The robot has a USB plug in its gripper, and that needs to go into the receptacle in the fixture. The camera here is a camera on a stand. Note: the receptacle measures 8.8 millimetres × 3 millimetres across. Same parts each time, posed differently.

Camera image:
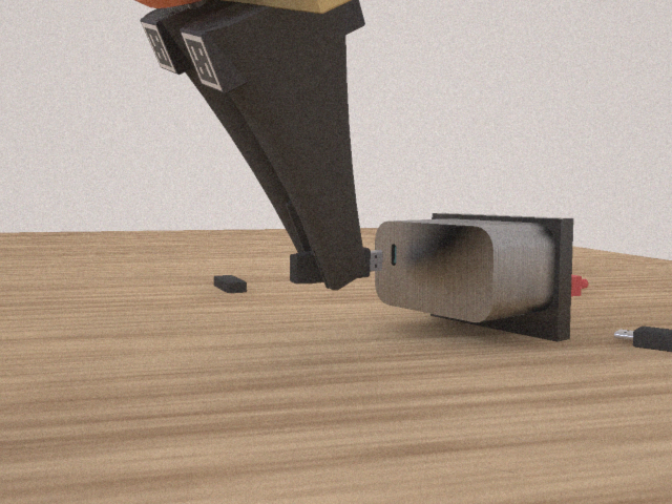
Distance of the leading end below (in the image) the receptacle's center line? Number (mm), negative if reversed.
+1.7
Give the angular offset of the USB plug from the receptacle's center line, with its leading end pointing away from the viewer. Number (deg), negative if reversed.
-6
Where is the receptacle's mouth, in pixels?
(393, 254)
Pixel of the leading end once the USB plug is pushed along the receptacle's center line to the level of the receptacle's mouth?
(393, 259)

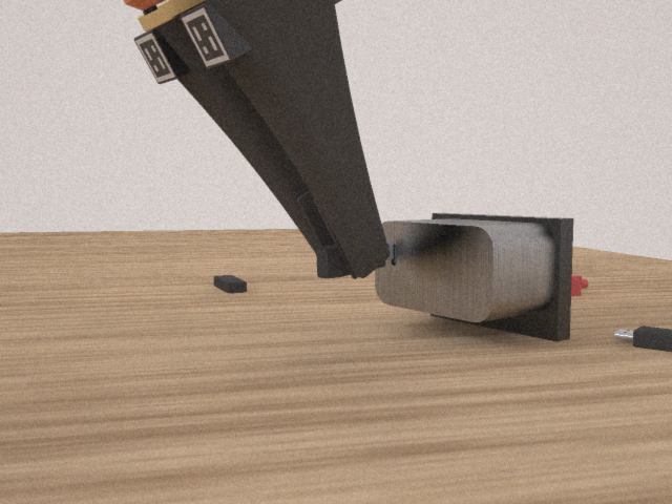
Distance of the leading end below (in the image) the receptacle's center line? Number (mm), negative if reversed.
-2.2
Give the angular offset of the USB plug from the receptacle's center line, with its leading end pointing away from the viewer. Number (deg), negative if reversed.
+9
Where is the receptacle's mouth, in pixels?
(393, 254)
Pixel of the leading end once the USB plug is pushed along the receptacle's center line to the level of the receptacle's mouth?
(394, 249)

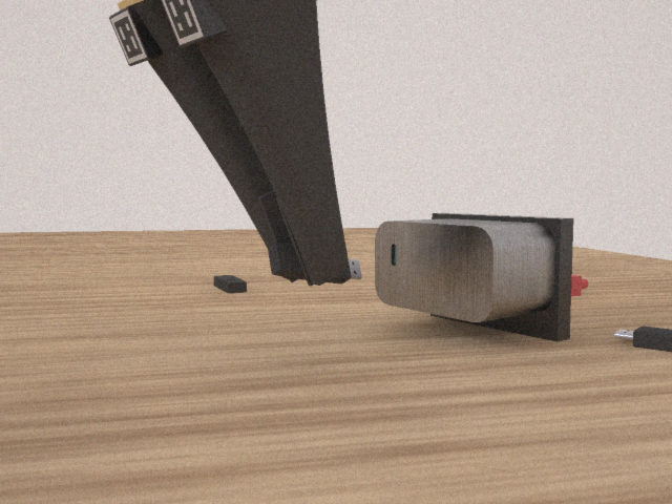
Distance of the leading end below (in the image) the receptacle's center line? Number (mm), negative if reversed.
+4.8
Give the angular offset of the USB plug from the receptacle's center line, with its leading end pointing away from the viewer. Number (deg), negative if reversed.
+2
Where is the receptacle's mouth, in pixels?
(393, 254)
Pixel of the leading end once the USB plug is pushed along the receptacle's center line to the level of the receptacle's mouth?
(393, 266)

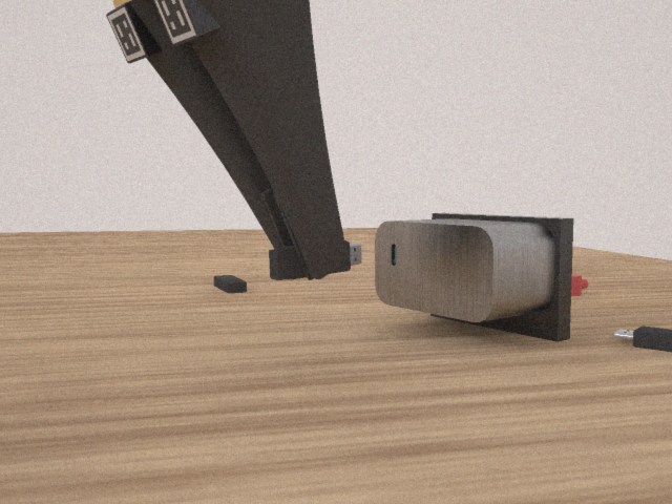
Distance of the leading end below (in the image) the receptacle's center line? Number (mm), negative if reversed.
-1.5
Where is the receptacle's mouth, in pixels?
(393, 254)
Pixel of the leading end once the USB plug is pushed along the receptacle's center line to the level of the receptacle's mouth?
(394, 250)

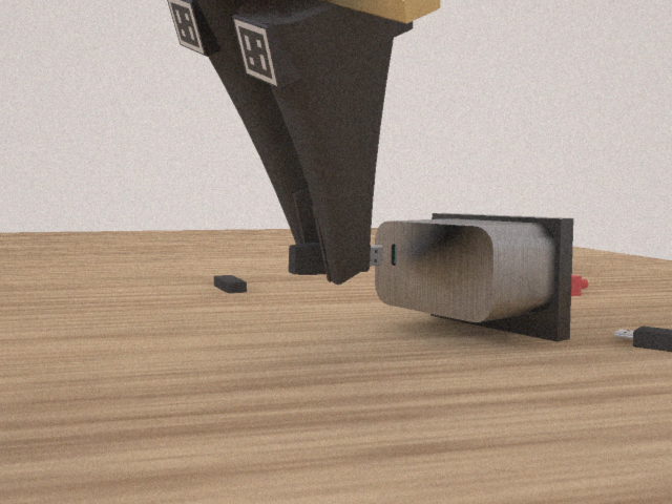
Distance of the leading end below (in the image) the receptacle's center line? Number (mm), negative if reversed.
-0.2
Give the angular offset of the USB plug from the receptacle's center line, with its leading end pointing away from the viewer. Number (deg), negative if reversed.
-7
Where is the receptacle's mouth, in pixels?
(393, 254)
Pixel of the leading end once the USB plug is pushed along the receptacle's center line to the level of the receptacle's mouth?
(393, 254)

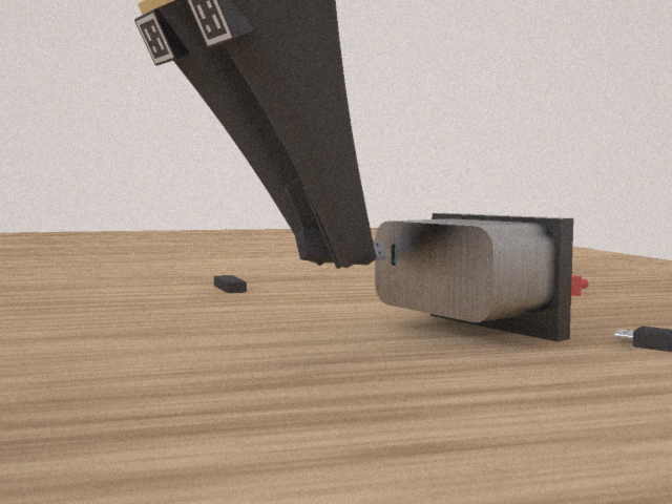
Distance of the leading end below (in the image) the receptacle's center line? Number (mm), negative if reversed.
-2.0
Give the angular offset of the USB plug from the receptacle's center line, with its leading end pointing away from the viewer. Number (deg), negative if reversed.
-1
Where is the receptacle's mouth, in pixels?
(393, 254)
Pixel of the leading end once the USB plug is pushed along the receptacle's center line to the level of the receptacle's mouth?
(388, 250)

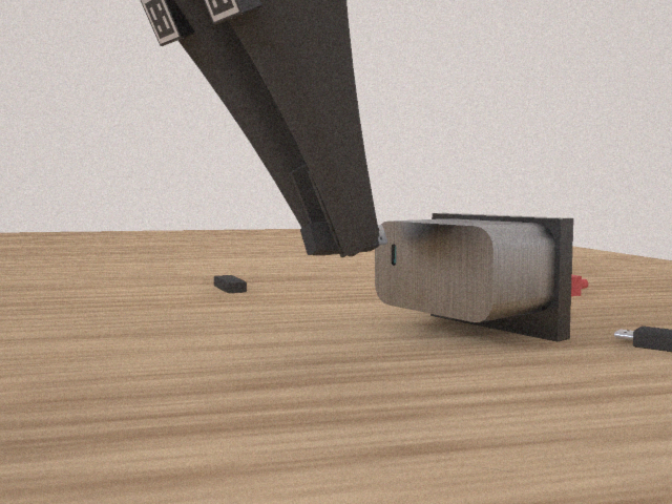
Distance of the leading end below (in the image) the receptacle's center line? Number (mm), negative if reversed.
-8.1
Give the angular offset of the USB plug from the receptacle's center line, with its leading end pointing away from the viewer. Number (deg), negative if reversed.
+6
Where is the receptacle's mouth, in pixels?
(393, 254)
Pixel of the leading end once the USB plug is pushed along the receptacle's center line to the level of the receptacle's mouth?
(393, 234)

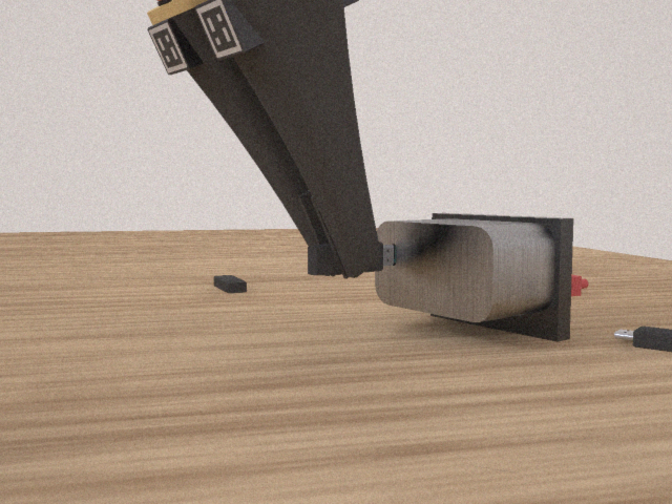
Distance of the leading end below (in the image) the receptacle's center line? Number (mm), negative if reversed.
0.0
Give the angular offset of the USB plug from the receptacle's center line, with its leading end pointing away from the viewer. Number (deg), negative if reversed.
0
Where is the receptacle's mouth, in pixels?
(393, 254)
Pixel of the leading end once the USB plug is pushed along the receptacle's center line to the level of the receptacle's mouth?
(393, 254)
